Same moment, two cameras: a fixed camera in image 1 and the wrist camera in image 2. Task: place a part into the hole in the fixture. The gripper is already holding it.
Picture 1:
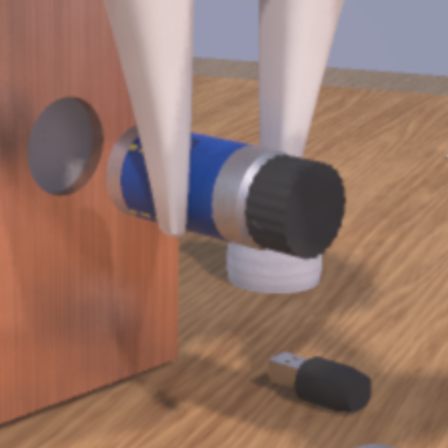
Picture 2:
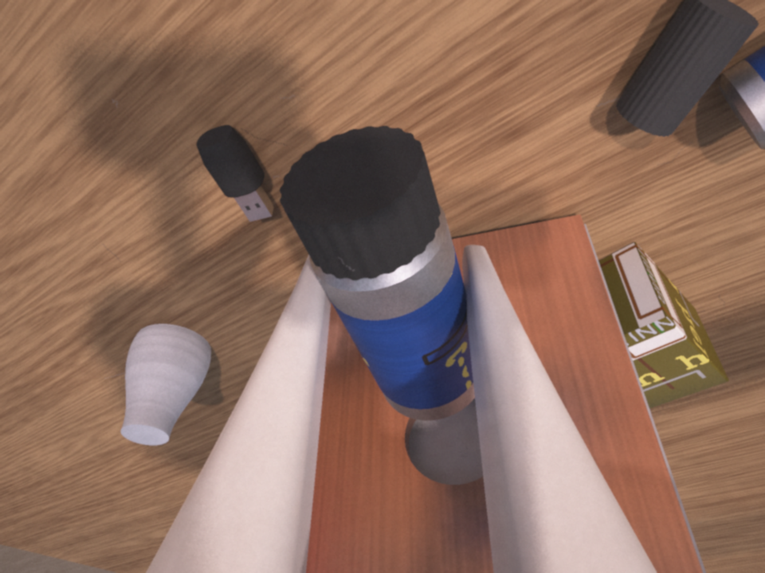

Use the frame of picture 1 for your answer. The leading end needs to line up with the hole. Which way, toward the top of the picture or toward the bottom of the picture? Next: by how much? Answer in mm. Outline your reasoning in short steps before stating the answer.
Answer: Leading end at (135, 168), hole at (66, 146)
Gap along the axis ≈ 27.3 mm
Pushed straight in, it lands at (66, 151)
Its miss has a component of 5.1 px toward the bottom of the picture
Scale that way ≈ 3.63 px/mm
Offset = 5.1 / 3.63 = 1.4 mm
Answer: Up, 1.4 mm

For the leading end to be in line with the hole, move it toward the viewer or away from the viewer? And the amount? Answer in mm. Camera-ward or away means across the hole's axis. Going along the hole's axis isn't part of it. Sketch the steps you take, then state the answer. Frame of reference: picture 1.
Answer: Picture 1: leading end at (135, 168), hole at (66, 146)
Picture 2: leading end at (433, 376), hole at (454, 433)
Let g be the gap along the axis, d the offset away from picture 1's camera, and s the offset downward in picture 1
s ≈ 1.4 mm
In picture 1 it looks 18.8 mm out along the axis: 0.68 g + 0.73 d = 18.8
In picture 2 it looks 0.5 mm across the axis (right is positive): -0.81 d + 0.58 s = 0.5
Solving: g = 27.2 mm, d = 0.4 mm
Answer: Toward, 0.4 mm
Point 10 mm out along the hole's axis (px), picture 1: (90, 152)
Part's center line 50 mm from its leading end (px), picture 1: (280, 202)
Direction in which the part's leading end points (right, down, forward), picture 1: [-0.73, -0.15, 0.67]
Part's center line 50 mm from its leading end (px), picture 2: (370, 222)
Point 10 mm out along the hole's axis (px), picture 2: (447, 416)
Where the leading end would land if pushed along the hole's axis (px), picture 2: (454, 428)
